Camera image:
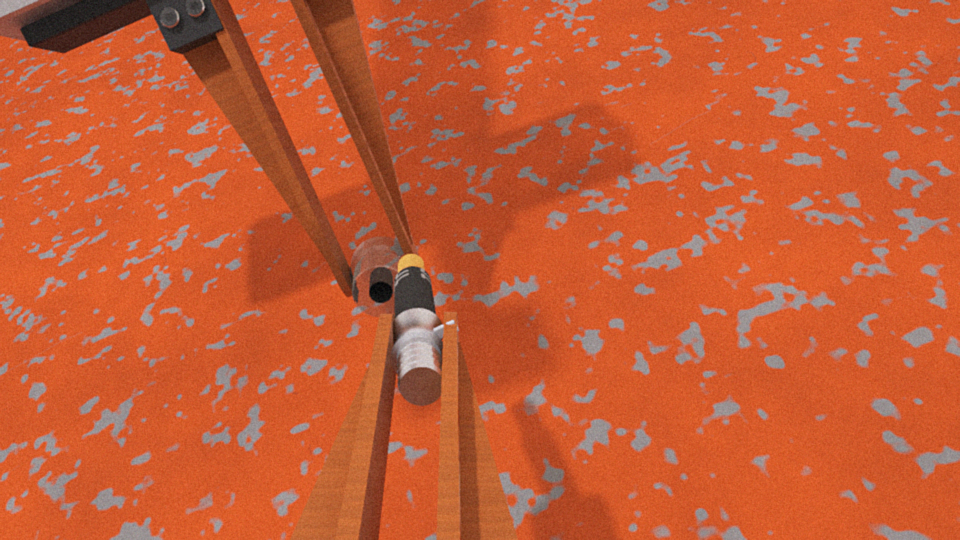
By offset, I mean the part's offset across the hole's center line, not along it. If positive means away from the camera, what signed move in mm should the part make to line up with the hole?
+18.6 mm
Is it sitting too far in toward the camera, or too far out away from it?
Too far in toward the camera
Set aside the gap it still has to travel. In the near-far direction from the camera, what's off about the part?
It's too near the camera.
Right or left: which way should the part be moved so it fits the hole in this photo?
left
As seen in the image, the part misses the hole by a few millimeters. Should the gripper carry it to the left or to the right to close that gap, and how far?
To the left, 8.6 mm
